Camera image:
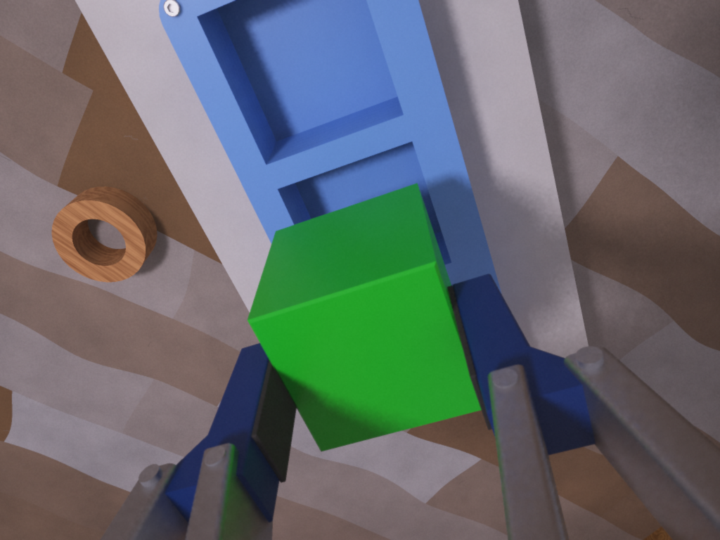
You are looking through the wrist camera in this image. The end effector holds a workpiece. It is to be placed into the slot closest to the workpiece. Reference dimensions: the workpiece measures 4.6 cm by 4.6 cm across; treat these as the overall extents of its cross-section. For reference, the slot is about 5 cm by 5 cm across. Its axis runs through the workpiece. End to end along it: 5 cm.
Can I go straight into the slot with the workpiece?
Yes. It's lined up and straight, so push it straight in.
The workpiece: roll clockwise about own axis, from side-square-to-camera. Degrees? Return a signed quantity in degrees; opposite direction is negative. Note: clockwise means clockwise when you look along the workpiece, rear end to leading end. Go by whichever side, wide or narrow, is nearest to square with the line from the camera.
-18
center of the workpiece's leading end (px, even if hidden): (370, 268)
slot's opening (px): (367, 227)
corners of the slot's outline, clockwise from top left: (277, 189), (412, 141), (451, 262), (329, 300)
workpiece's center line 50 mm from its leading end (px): (372, 367)
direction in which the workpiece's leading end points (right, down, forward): [0.01, -0.49, 0.87]
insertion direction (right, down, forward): [0.00, -0.50, 0.87]
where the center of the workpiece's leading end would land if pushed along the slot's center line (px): (369, 229)
